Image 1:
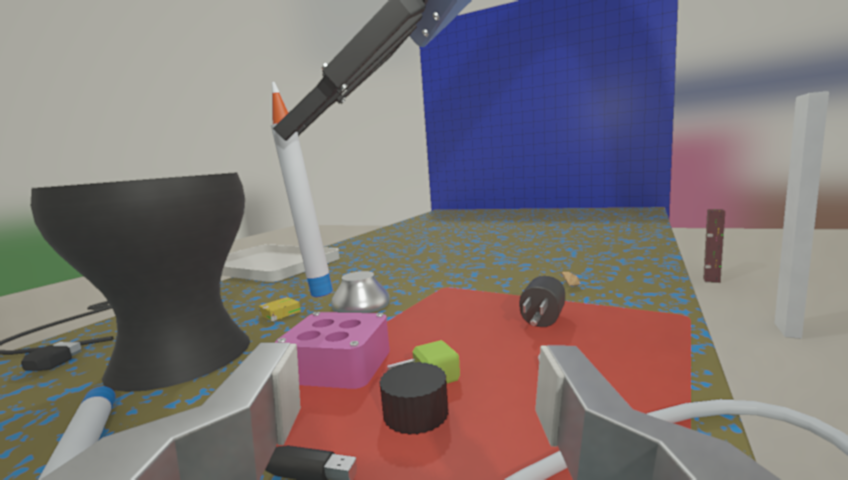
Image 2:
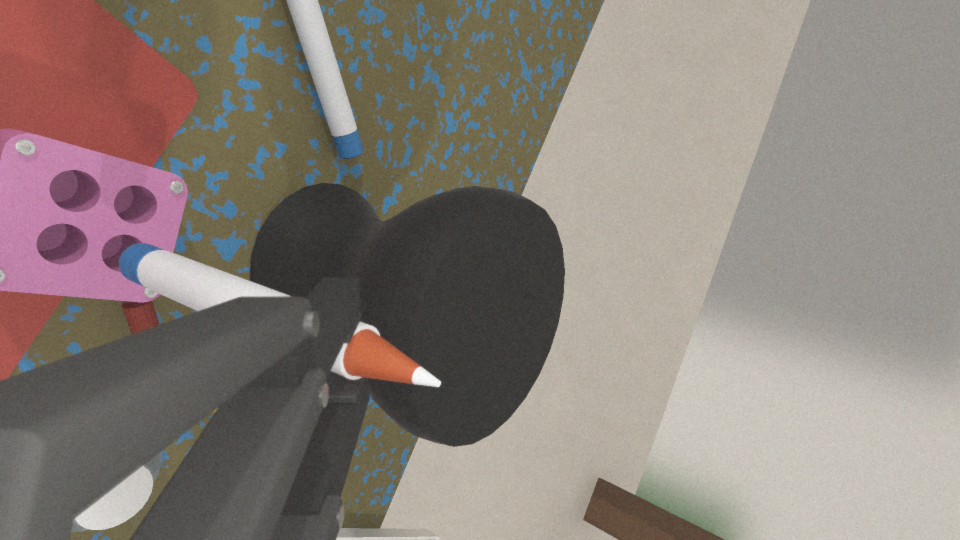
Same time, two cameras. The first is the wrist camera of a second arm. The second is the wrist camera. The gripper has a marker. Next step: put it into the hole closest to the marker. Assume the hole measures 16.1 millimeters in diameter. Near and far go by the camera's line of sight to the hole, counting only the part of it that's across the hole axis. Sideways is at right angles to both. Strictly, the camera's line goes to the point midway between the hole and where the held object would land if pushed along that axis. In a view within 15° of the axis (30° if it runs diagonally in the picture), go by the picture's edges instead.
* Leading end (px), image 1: (322, 293)
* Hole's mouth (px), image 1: (323, 323)
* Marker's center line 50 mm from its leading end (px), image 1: (306, 225)
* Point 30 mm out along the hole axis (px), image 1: (318, 283)
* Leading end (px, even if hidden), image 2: (139, 262)
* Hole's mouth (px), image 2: (124, 253)
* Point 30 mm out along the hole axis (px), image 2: (154, 269)
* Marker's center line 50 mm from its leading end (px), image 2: (214, 292)
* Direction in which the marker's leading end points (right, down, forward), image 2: [-0.84, -0.23, 0.50]
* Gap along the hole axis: 23 mm
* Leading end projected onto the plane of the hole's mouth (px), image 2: (117, 250)
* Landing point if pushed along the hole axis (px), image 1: (326, 323)
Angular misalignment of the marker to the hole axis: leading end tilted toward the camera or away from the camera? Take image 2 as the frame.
Toward
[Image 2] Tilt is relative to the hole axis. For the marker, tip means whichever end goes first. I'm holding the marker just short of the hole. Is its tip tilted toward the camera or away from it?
Toward the camera.
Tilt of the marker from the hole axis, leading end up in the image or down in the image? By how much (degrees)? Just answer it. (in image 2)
Down, 3°
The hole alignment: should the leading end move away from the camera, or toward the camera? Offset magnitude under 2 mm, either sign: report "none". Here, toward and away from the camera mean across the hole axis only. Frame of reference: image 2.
Away
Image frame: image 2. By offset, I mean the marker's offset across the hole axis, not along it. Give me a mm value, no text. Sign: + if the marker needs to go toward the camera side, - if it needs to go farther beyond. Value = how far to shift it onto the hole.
-3
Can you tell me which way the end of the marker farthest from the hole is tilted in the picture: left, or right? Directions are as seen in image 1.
Left
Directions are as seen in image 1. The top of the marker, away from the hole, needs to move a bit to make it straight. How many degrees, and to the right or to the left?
5° to the right
